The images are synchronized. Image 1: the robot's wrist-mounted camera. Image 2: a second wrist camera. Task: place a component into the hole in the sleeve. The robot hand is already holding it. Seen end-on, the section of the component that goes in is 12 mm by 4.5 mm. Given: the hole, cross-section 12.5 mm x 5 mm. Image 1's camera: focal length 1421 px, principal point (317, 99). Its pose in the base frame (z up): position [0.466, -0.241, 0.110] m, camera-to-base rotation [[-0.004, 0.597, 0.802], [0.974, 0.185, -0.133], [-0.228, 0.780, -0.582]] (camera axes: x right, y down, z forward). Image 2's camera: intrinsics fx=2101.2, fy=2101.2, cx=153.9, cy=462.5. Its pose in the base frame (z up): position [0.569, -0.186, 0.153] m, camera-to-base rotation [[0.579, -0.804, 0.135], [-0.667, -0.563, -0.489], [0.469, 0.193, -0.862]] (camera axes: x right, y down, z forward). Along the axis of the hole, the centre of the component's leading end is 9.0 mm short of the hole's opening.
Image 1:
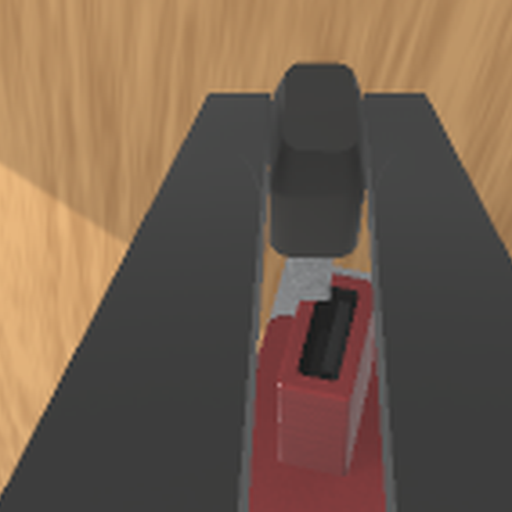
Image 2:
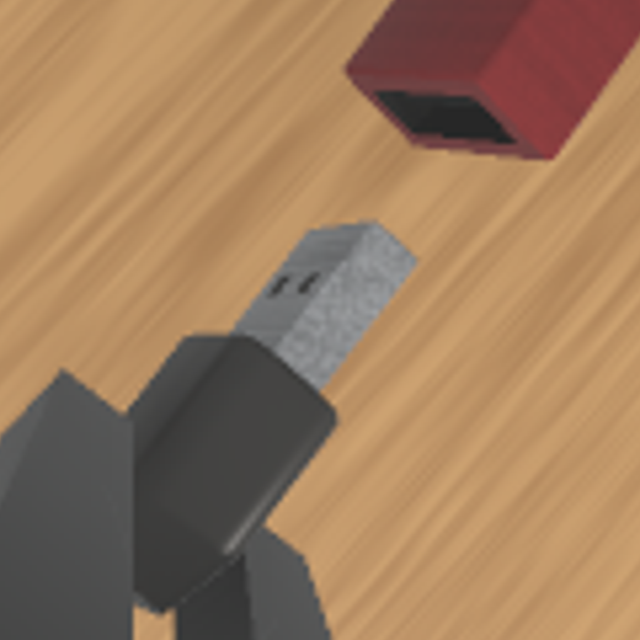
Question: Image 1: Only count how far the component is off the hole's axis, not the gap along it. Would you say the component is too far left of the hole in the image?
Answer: Yes
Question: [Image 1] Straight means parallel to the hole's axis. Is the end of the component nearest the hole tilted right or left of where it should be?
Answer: left
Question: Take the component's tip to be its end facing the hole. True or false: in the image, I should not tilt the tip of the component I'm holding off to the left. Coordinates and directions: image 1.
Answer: True
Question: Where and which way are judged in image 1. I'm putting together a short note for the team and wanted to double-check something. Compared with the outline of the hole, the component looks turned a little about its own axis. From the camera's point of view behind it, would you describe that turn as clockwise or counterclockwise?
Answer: Counterclockwise
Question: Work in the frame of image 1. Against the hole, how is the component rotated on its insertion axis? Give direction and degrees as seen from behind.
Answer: Anticlockwise 13°
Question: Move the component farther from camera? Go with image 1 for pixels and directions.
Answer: No
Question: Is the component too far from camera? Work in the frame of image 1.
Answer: Yes
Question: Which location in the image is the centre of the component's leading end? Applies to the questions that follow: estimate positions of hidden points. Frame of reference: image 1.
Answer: (309, 256)
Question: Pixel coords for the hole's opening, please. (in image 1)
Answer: (328, 331)
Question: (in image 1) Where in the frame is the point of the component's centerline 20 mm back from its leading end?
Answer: (316, 162)
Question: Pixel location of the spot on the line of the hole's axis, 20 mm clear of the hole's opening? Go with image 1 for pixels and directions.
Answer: (330, 246)
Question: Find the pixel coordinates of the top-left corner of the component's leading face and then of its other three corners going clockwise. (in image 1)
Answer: (290, 212), (328, 213), (328, 302), (289, 301)
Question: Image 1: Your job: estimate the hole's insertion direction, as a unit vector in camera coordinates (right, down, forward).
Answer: [0.00, 0.60, 0.80]
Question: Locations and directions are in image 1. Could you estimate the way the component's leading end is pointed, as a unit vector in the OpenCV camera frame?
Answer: [-0.04, 0.59, 0.81]
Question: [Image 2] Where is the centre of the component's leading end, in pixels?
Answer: (363, 243)
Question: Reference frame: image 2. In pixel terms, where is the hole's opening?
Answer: (442, 116)
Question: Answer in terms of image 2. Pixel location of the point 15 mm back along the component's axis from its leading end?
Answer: (237, 407)
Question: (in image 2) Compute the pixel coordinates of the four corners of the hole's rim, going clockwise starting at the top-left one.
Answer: (369, 89), (475, 96), (519, 145), (412, 134)
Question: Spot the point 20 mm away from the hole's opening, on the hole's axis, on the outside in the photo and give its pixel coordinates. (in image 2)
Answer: (277, 346)
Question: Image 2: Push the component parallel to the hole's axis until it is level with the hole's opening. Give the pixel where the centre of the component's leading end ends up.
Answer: (434, 144)
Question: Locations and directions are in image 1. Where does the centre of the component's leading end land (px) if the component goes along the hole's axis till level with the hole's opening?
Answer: (309, 293)
